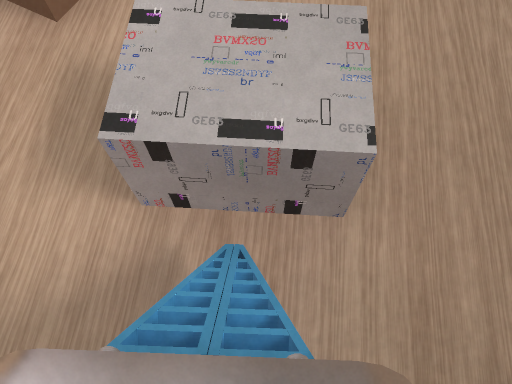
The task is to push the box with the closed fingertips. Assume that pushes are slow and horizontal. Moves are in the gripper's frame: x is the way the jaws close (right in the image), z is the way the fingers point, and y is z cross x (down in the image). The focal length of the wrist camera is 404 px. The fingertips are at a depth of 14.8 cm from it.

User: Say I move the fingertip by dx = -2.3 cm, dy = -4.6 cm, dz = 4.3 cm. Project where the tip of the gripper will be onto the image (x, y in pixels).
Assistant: [190, 114]

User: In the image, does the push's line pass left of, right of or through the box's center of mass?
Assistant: Left of it

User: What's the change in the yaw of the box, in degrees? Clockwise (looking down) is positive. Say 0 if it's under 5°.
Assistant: 29

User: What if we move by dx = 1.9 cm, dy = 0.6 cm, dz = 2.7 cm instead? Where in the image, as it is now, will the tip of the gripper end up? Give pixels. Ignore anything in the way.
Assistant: [282, 242]

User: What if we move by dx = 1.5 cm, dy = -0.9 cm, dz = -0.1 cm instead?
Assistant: [276, 239]

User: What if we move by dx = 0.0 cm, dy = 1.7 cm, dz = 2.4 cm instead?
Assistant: [238, 268]

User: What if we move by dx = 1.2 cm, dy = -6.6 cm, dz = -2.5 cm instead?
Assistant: [273, 75]
